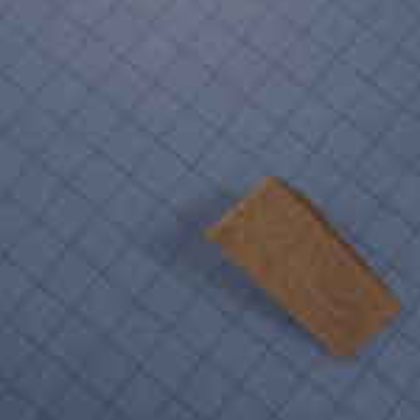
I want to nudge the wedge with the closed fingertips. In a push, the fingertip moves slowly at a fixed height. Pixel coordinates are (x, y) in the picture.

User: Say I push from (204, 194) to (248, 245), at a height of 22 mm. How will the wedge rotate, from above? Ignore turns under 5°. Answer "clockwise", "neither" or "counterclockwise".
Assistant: counterclockwise
